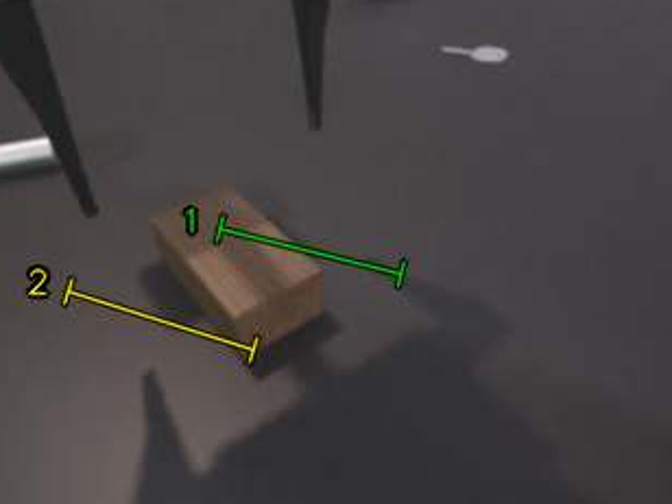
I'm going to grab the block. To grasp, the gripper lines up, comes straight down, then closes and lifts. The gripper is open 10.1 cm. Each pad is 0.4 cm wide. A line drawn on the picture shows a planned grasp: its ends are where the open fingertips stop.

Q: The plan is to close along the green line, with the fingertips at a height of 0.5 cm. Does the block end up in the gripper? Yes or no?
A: No
